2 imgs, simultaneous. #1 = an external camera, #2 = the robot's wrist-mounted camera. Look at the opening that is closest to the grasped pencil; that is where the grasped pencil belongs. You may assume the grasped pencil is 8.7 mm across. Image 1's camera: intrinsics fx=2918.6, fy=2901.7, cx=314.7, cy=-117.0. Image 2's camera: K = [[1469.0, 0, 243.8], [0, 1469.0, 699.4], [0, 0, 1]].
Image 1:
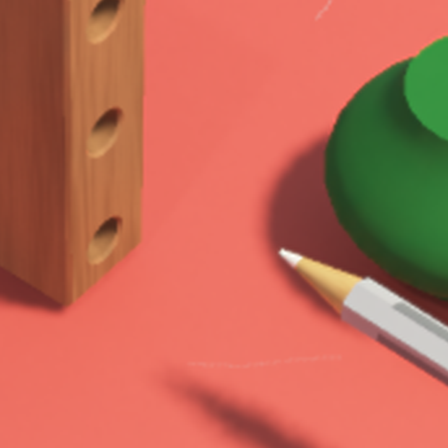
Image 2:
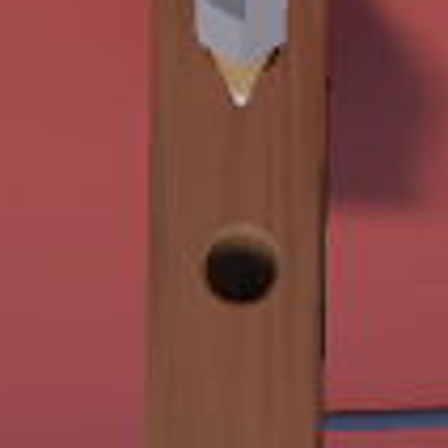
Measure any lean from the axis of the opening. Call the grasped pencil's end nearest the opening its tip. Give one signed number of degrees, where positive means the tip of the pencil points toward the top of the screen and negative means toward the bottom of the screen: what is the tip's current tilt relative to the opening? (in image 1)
2

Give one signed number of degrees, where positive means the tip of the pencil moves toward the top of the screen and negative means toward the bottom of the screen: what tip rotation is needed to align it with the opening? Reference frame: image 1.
-2

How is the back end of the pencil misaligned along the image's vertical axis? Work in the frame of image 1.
Tilted down

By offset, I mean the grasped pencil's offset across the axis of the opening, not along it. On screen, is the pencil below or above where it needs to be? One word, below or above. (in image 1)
below

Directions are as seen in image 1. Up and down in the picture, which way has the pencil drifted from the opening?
Down

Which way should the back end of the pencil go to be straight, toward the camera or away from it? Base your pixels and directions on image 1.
Toward the camera, by 2°.

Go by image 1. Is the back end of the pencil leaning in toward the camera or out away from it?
away

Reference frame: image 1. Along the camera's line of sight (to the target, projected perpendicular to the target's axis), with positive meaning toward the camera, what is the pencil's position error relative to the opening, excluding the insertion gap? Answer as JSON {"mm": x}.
{"mm": -3.4}

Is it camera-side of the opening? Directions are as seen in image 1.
No.

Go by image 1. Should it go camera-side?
Yes.
